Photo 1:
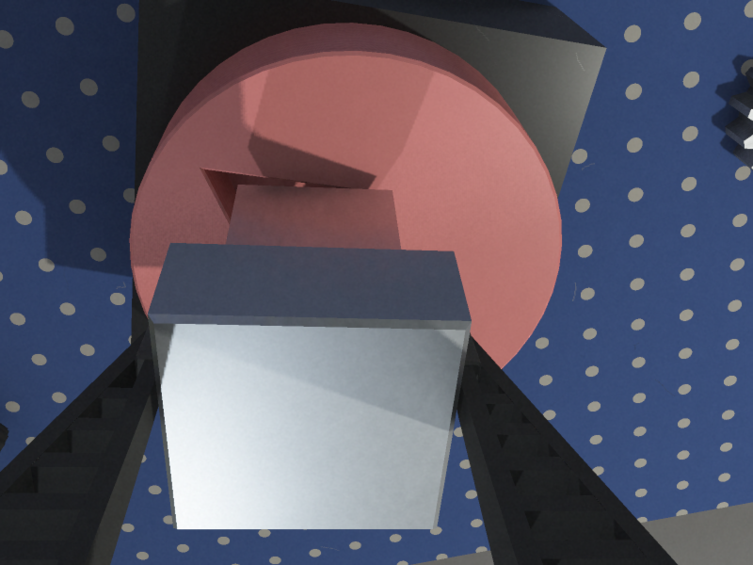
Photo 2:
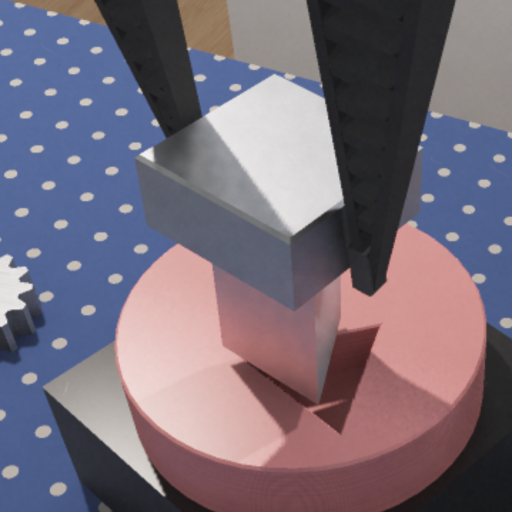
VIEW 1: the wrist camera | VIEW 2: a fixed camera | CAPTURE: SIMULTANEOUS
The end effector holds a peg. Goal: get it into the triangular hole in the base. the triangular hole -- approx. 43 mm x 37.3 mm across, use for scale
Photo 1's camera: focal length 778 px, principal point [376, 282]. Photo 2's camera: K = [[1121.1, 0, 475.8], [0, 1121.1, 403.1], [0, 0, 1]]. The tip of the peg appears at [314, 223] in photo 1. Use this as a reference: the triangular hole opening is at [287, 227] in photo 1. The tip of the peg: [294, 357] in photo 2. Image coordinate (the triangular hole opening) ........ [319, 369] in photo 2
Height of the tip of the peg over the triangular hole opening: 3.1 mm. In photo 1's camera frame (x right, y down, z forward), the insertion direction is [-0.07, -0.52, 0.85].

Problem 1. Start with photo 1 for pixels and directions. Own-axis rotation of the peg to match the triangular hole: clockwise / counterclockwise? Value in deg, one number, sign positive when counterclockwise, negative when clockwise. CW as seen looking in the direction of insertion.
-7
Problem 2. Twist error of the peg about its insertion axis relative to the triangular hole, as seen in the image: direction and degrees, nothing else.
counterclockwise 7°
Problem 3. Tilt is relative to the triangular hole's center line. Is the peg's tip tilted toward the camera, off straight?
Yes.
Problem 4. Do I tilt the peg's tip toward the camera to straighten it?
No.
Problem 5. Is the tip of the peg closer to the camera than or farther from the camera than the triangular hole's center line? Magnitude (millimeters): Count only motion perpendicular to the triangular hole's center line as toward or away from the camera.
closer, 3.1 mm
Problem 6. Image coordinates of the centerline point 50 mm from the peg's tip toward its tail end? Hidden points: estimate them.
[311, 352]
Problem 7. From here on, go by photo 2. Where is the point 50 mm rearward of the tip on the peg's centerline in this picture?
[286, 222]
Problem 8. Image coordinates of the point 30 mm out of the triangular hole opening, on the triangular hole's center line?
[312, 296]
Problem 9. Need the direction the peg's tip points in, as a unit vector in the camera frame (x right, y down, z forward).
[-0.08, 0.67, 0.74]
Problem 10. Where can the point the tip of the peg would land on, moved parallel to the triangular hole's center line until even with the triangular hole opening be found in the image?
[295, 364]
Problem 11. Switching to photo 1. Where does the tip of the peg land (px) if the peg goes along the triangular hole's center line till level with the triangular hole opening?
[314, 217]
